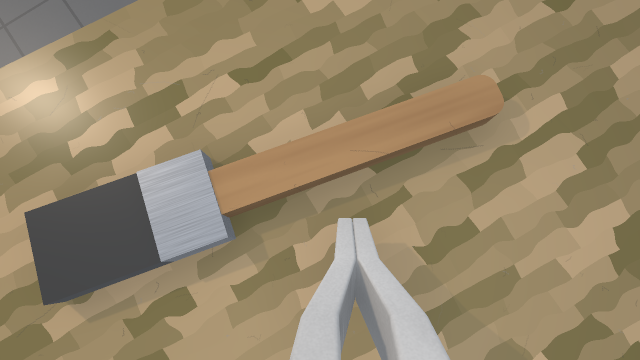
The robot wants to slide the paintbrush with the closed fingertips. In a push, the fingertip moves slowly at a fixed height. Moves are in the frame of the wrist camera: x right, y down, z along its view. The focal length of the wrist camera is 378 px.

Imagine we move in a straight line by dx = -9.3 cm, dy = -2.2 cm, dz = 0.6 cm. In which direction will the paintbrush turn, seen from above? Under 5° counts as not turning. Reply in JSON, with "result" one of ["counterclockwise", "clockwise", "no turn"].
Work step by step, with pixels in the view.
The push goes from (351, 239) to (116, 182).
In the view, it goes mostly left.
The center of mass is at (240, 187).
The push's line passes below the center of mass.
Pushing left, below the center of mass, turns it clockwise.
Answer: {"result": "clockwise"}
